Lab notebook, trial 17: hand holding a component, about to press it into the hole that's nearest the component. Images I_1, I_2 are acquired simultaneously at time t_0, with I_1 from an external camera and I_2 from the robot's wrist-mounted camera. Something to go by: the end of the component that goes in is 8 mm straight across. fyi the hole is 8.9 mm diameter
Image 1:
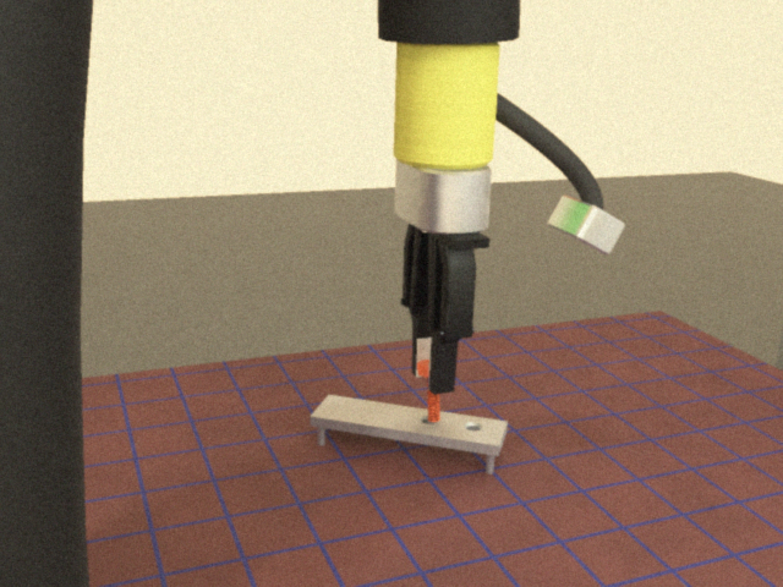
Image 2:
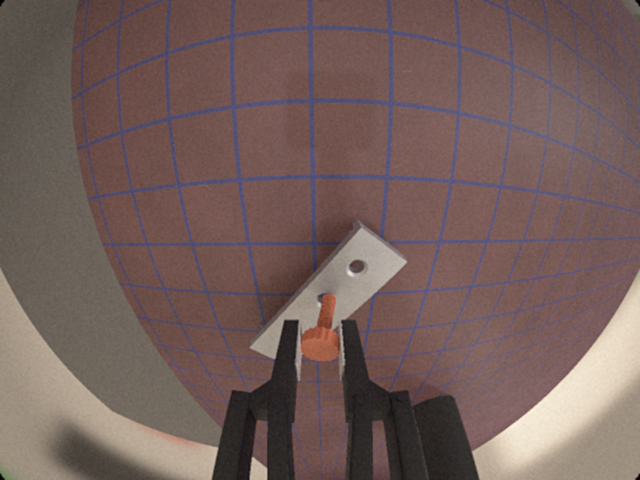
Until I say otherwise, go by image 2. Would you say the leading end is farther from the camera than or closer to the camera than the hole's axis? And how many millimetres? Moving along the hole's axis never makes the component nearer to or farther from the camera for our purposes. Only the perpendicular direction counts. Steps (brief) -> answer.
Image 2: leading end at (329, 298), hole at (324, 300)
Image 1: leading end at (434, 420), hole at (428, 419)
Let g be the gap along the axis, d the offset away from image 2's camera, and s the offset to the right in image 2
s ≈ 2.9 mm
In image 2 it looks -1.2 mm out along the axis: 0.67 g + 0.74 d - 0.01 s = -1.2
In image 1 it looks 0.0 mm out along the axis: 0.9 g - 0.2 d - 0.4 s = 0.0
Solving: g = 0.8 mm, d = -2.3 mm
Answer: 2.3 mm closer

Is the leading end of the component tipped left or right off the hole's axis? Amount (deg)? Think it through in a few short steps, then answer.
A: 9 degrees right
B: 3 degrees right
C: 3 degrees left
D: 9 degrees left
Leading end at (329, 298)
30 mm back along its center line: (321, 337)
If it were straight, that would be at (331, 338)
The difference has a component of 9.8 px left
At about 2.03 px/mm, that's 9.8 / 2.03 = 4.8 mm
Its tail end leans asin(4.8 / 30) = 9° that way, so its leading end points right
Answer: A
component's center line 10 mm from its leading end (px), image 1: (433, 405)
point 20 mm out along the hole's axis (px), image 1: (430, 391)
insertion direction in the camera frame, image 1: [-0.03, 0.95, 0.30]
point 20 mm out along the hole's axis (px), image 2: (325, 325)
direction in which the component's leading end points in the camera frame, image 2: [0.16, -0.47, 0.87]
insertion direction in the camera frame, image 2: [0.00, -0.47, 0.88]
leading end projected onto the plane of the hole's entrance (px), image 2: (329, 297)
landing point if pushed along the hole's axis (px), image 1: (434, 421)

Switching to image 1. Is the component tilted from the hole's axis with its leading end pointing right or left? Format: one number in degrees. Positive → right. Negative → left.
4

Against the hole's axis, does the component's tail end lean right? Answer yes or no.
no

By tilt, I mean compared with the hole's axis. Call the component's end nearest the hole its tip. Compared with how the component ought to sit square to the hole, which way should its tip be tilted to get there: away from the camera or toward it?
Away from the camera

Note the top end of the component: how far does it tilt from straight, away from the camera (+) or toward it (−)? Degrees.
8°
